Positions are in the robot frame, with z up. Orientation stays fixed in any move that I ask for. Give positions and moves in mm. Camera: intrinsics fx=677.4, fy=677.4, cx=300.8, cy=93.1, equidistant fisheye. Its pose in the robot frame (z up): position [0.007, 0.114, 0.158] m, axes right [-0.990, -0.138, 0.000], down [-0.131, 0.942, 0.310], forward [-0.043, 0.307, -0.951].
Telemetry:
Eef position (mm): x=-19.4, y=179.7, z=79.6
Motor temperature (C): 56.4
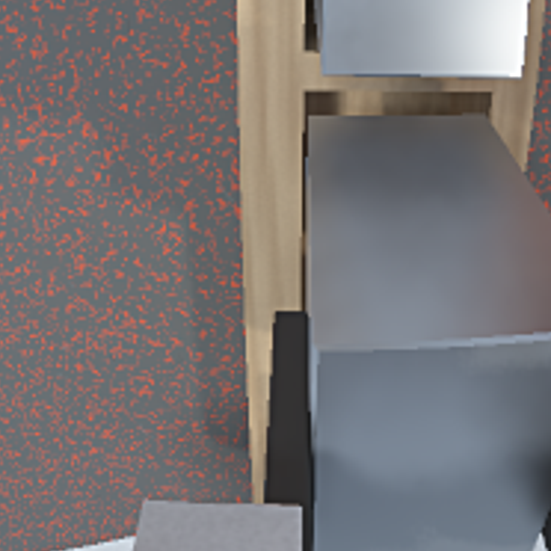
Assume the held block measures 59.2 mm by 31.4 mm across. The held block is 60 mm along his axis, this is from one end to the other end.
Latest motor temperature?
56.4 C
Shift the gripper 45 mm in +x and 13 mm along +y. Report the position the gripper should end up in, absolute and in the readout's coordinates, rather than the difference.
x=25.6, y=192.7, z=79.6
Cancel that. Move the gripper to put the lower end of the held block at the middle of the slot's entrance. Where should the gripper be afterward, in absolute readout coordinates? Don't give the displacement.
x=-21.1, y=181.4, z=69.8
